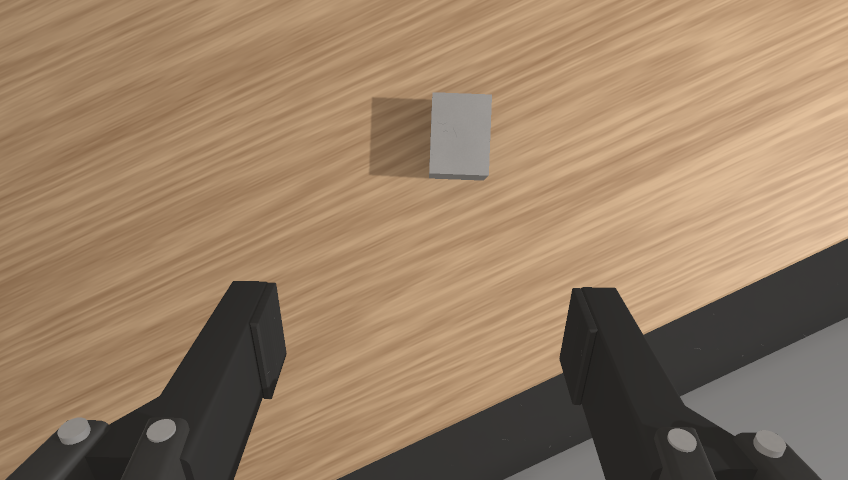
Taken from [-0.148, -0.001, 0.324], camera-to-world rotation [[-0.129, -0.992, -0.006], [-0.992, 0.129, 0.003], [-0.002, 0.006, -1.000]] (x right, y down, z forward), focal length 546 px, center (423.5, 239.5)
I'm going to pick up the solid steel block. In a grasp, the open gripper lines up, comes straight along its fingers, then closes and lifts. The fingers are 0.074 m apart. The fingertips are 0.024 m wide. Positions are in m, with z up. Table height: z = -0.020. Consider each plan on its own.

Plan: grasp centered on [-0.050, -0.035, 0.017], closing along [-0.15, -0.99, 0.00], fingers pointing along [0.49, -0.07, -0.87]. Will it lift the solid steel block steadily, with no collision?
No

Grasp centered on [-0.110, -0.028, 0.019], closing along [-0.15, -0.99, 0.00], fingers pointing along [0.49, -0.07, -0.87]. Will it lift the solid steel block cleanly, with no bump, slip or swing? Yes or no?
No

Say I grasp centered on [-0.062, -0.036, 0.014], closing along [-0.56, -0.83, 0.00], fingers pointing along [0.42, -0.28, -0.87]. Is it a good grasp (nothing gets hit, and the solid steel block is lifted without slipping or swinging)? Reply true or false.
false

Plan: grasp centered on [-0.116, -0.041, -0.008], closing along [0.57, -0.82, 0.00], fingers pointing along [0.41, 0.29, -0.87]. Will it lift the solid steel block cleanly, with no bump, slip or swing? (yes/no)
no

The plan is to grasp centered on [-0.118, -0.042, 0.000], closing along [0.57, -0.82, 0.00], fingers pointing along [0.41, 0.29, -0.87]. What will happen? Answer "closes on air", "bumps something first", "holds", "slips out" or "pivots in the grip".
slips out
